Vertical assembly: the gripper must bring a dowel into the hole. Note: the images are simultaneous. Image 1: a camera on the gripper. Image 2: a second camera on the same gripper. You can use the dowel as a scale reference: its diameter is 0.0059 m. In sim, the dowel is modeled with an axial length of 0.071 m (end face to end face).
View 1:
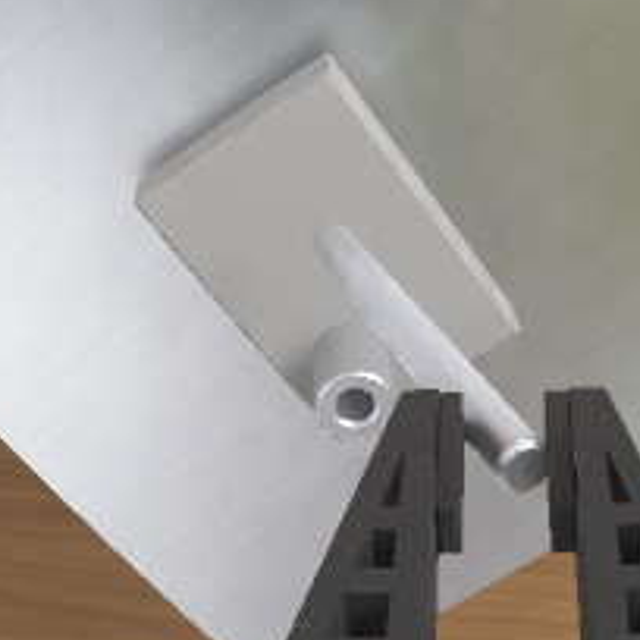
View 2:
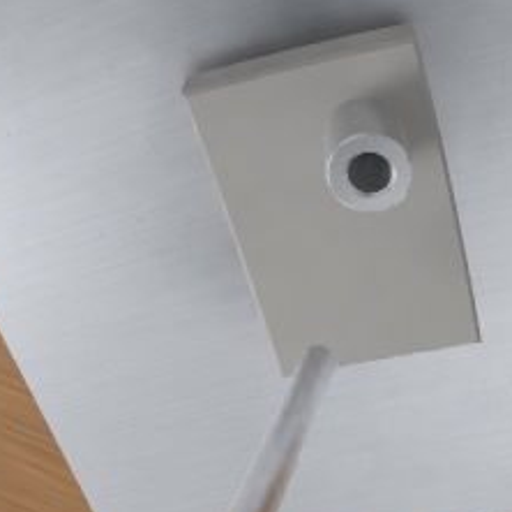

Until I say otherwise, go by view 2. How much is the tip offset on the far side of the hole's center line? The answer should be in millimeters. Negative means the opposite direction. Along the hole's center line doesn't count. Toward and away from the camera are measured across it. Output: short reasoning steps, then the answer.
View 2: tip at (321, 358), hole at (370, 174)
View 1: tip at (330, 241), hole at (355, 407)
Let g be the gap along the axis, d the offset away from view 2's camera, and s the offset to the right in view 2
s ≈ -8.9 mm
In view 2 it looks 27.6 mm out along the axis: 0.39 g + 0.92 d + 0.07 s = 27.6
In view 1 it looks -24.0 mm out along the axis: 0.55 g - 0.8 d + 0.26 s = -24.0
Solving: g = 3.2 mm, d = 29.3 mm
Final answer: +29.3
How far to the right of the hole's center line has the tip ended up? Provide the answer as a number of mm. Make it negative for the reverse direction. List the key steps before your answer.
Tip at (321, 358), hole at (370, 174)
Gap along the axis ≈ 3.2 mm
Pushed straight in, it lands at (321, 347)
Its miss has a component of 58.7 px left
Scale that way ≈ 6.62 px/mm
Offset = 58.7 / 6.62 = 8.9 mm
Final answer: -8.9
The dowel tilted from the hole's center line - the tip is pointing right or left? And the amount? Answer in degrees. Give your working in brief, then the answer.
Tip at (321, 358)
30 mm back along its center line: (265, 484)
If it were straight, that would be at (320, 484)
The difference has a component of 55.0 px left
At about 7.42 px/mm, that's 55.0 / 7.42 = 7.4 mm
Its rear end leans asin(7.4 / 30) = 14° that way, so its tip points right
Final answer: 14° right
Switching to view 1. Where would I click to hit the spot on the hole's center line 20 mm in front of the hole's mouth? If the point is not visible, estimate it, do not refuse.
(365, 482)
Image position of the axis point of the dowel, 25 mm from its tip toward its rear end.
(383, 302)
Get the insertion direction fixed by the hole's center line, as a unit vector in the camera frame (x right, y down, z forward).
[-0.17, -0.52, 0.84]
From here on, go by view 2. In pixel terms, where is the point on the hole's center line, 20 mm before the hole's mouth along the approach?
(378, 236)
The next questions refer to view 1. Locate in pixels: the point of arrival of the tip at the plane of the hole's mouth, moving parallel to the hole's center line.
(329, 232)
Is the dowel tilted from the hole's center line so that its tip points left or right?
Left
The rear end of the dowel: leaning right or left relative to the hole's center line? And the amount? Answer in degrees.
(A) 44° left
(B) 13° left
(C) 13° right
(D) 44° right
C
